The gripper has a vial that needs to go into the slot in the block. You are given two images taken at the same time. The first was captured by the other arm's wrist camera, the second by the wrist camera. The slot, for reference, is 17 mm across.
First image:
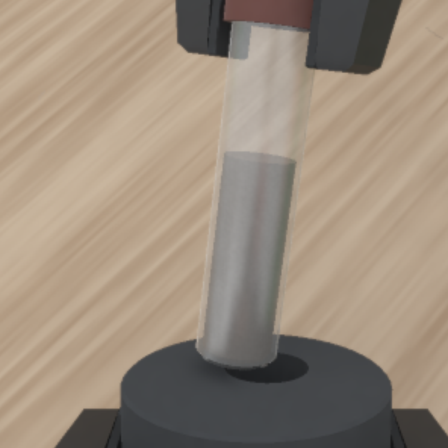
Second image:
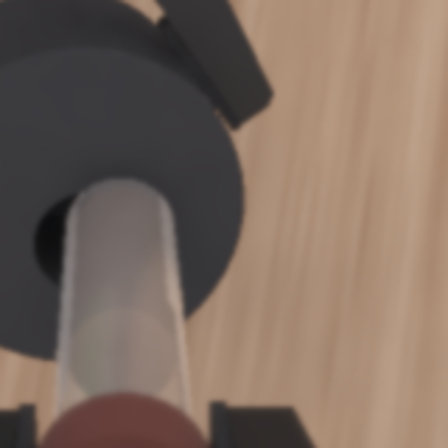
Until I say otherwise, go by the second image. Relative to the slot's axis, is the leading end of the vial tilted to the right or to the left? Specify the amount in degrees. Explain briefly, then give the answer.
Leading end at (120, 224)
50 mm back along its center line: (122, 399)
If it were straight, that would be at (172, 385)
The difference has a component of 51.5 px to the left
At about 8.38 px/mm, that's 51.5 / 8.38 = 6.1 mm
Its tail end leans asin(6.1 / 50) = 7° that way, so its leading end points to the right
Answer: Right, 7 deg
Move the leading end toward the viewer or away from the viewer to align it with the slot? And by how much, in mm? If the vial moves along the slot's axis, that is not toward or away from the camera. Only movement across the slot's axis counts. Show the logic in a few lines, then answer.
The second image: leading end at (120, 224), slot at (87, 243)
The first image: leading end at (235, 354), slot at (266, 366)
Let g be the gap along the axis, d the offset away from the second image's camera, and s the offset to the right in the second image
s ≈ 5.7 mm
In the second image it looks -1.4 mm out along the axis: 0.4 g + 0.91 d - 0.03 s = -1.4
In the first image it looks 2.4 mm out along the axis: 0.93 g + 0.34 d + 0.12 s = 2.4
Solving: g = 2.8 mm, d = -2.6 mm
Answer: Away, 2.6 mm
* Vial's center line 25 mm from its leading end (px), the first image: (250, 234)
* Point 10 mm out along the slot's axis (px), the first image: (267, 319)
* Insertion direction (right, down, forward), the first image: [0.00, 0.99, 0.17]
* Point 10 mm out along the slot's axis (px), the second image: (94, 269)
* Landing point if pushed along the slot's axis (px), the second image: (118, 217)
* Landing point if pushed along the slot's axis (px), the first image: (235, 367)
